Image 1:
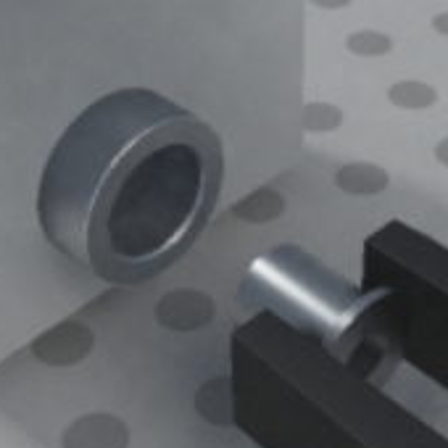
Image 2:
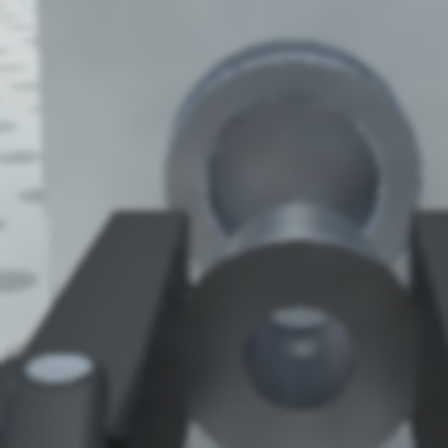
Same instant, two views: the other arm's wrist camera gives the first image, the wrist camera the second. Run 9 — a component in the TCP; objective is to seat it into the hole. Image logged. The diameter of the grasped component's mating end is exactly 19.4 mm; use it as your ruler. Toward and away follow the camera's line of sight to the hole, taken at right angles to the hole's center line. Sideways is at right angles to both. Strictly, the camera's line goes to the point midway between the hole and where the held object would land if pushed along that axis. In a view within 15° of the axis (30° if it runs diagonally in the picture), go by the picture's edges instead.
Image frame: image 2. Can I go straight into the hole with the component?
Not yet. Swing the component's back end 2° right, pivoting on its leading end. Move the component 3.3 mm towards the camera. Then guide it straight in.
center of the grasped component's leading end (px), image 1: x=269, y=289
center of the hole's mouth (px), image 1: x=158, y=203
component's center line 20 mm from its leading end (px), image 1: x=349, y=347
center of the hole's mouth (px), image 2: x=293, y=186
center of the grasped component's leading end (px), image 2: x=300, y=281
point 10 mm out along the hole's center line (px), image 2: x=295, y=206
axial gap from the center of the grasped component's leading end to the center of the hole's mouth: 30.0 mm
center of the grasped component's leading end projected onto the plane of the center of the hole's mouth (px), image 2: x=293, y=209
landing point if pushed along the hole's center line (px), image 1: x=159, y=216
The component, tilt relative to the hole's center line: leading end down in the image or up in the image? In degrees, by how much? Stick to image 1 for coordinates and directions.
up, 2°
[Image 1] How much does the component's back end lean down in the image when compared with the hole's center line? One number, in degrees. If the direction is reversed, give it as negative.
2
